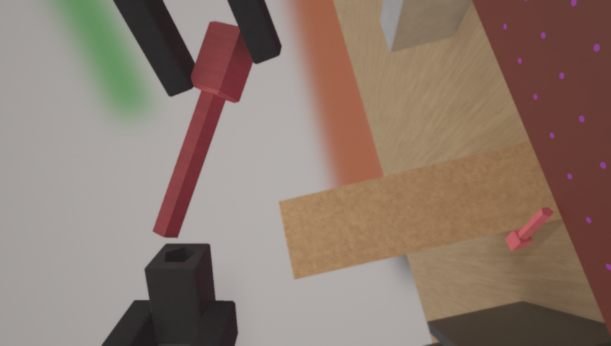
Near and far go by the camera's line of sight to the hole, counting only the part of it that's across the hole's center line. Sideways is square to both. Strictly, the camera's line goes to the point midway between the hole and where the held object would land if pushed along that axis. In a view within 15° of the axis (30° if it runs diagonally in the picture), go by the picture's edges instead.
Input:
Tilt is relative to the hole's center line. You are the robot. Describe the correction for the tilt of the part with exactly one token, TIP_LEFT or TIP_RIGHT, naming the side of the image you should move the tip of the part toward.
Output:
TIP_RIGHT
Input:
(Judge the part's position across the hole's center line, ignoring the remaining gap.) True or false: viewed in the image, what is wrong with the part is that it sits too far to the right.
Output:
False
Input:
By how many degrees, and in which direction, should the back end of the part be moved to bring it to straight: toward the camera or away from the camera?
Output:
5°, toward the camera
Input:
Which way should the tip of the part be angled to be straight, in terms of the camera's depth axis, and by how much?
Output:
Away from the camera, 5°
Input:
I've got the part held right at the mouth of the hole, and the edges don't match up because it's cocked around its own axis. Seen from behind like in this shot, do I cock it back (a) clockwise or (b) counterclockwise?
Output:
b
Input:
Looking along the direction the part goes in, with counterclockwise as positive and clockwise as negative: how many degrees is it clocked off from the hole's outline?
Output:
-22°
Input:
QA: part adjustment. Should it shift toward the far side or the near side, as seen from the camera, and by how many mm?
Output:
Near side, 12.8 mm
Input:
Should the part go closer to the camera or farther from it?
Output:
Closer
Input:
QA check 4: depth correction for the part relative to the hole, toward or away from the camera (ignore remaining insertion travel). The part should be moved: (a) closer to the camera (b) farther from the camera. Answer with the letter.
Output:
a
